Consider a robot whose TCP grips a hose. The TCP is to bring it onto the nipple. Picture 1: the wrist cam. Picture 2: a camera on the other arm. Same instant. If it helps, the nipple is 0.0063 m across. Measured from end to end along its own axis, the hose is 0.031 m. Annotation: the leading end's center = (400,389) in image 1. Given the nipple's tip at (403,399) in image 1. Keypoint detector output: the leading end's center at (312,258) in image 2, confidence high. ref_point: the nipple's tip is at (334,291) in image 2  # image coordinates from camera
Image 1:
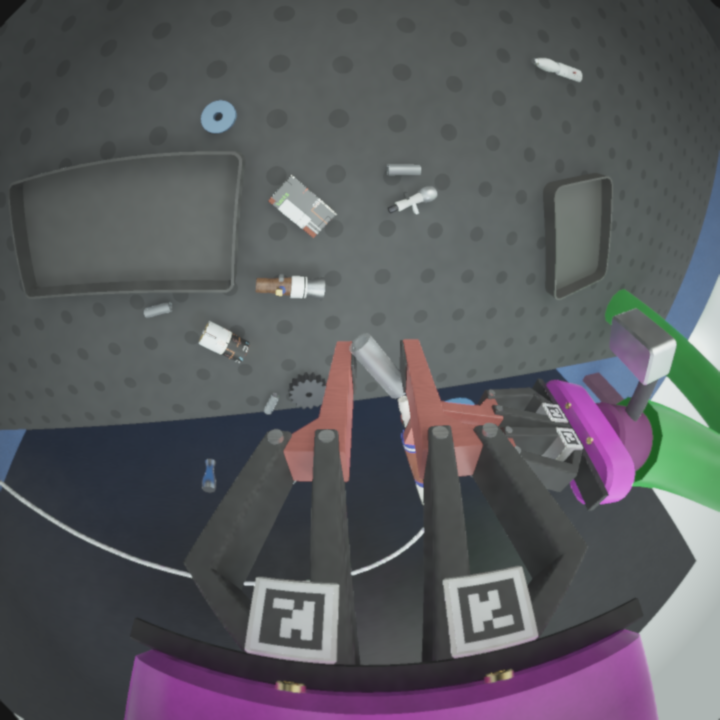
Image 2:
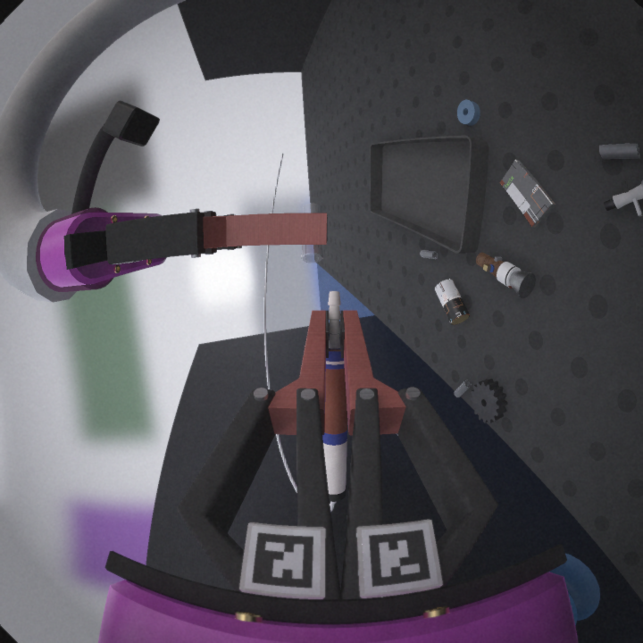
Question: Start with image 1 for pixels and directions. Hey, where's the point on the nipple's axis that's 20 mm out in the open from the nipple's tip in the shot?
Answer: (394,369)
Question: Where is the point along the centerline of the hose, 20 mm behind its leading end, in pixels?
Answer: (375,360)
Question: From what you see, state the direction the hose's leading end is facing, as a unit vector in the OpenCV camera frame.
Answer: [0.58, 0.65, 0.49]
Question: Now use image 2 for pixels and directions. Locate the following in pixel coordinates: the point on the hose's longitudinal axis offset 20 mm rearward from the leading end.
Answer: (312,225)
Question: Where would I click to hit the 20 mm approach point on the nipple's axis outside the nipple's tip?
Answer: (334,251)
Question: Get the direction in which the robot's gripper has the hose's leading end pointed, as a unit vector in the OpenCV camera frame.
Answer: [0.03, 0.97, -0.26]
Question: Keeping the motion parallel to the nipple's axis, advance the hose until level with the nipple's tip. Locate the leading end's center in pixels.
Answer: (312,291)
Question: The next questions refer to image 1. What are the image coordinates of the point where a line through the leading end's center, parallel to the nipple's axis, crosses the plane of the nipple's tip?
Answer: (407,413)
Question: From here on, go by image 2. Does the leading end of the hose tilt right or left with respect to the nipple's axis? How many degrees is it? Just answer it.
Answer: Right, 1°
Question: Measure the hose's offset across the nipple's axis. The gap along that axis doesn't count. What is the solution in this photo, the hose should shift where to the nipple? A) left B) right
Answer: B
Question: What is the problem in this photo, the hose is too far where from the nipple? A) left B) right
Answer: A
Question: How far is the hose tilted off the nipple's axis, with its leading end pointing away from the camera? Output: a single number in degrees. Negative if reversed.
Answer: -19
